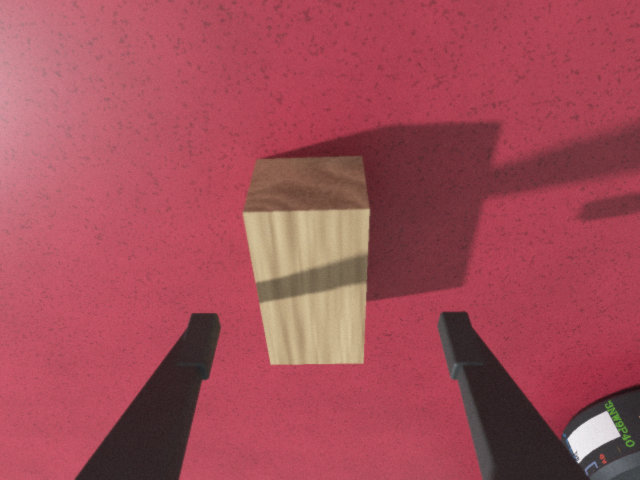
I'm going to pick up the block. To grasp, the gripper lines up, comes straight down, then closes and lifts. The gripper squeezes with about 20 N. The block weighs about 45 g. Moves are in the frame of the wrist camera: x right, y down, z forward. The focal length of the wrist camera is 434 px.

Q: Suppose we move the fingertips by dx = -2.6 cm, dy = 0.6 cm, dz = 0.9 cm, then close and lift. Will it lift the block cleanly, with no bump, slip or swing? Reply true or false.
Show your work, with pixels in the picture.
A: Open fingertips: (147, 333) and (351, 332)
Their height above the table: 3.5 cm
Way in: clear.
Between the pads: nothing. They close 0.5 cm short of it.
Answer: false

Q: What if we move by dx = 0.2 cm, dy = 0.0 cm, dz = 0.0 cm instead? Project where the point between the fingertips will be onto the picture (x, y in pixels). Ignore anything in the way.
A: (334, 319)

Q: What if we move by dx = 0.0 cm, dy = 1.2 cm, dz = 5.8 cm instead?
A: (326, 322)

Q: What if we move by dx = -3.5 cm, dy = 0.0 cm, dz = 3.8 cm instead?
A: (238, 302)

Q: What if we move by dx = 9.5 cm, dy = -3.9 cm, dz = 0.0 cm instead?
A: (634, 194)

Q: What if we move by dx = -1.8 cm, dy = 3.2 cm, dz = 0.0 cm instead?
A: (270, 421)

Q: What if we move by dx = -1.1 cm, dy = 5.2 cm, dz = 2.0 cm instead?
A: (296, 455)

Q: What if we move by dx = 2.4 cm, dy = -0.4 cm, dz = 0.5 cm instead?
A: (401, 303)
